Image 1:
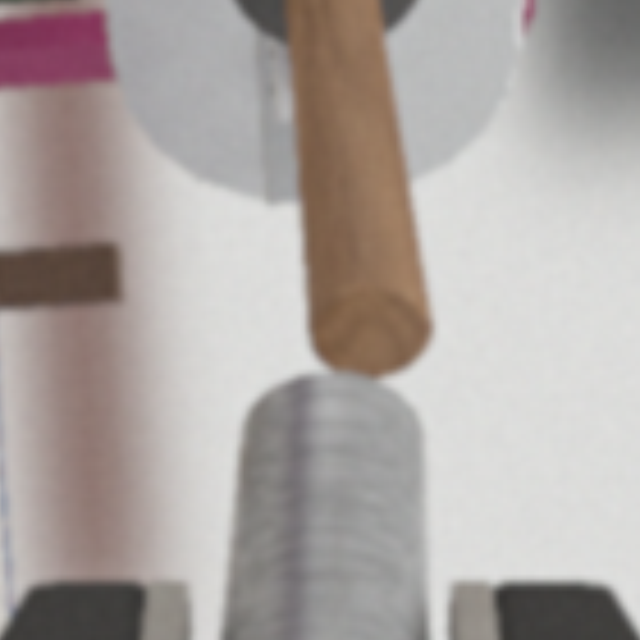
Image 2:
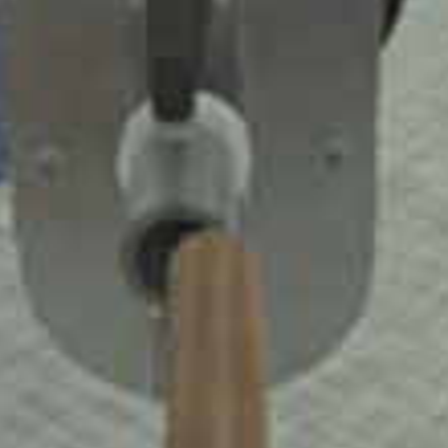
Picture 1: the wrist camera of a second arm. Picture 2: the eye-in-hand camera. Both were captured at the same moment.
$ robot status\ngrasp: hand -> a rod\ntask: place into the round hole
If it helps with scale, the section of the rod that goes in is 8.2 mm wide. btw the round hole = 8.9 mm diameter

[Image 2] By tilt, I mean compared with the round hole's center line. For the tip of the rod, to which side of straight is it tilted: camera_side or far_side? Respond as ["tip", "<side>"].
["tip", "camera_side"]
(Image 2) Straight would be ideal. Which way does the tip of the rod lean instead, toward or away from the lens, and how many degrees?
Toward the lens, 4.4°
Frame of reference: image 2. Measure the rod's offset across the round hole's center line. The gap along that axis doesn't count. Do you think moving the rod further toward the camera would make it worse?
Yes
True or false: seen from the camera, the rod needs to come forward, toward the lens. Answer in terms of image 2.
False
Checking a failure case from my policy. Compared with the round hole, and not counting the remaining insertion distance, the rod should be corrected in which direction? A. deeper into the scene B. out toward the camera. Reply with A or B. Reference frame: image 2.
A
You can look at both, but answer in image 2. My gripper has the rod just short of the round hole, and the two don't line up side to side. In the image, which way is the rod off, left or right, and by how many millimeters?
Right, 3.3 mm
